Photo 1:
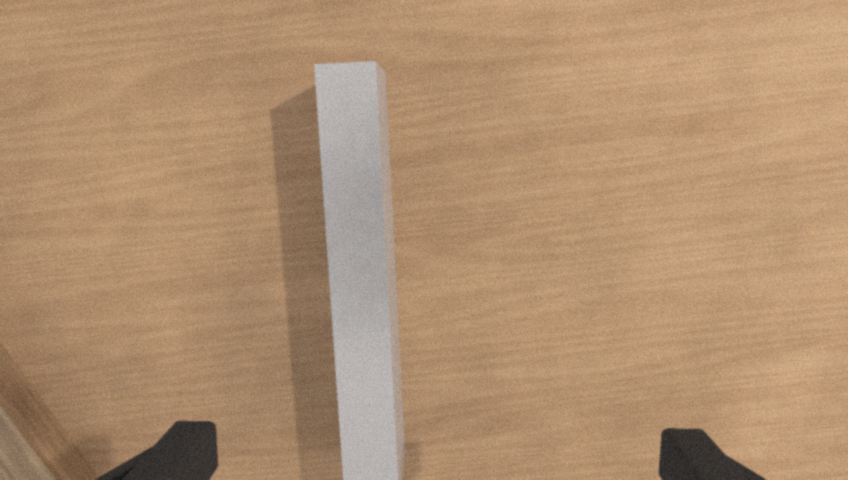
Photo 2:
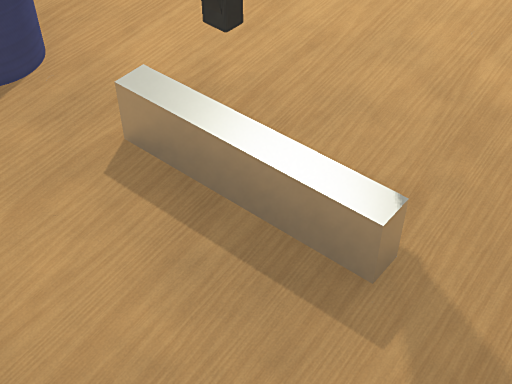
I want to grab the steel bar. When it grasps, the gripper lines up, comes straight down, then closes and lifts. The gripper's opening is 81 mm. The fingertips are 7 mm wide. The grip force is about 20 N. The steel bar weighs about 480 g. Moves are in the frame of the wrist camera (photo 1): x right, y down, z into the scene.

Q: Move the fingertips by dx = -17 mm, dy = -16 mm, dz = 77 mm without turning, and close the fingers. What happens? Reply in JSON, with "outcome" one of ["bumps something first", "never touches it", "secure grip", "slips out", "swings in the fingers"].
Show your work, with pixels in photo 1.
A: Open fingertips: (246, 310) and (508, 313)
Their height above the table: 14 mm
Way in: clear.
The fingers overlap it by 16 mm from their tips.
Width at the pads: 15 mm
Once gripped, the pads press on it head-on.
Weight: about 480 g
Center of mass: (365, 284), 9 mm horizontally from the middle of where it's gripped
The pads can hold that.
Answer: {"outcome": "secure grip"}

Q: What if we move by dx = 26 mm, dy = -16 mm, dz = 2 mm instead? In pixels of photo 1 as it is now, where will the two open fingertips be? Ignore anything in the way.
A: (360, 355) and (796, 361)

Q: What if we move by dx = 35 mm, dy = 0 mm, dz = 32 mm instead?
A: (410, 399) and (754, 404)

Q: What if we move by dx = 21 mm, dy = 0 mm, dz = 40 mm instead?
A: (355, 390) and (681, 395)

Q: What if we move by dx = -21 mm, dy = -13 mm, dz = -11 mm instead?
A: (70, 386) and (557, 393)
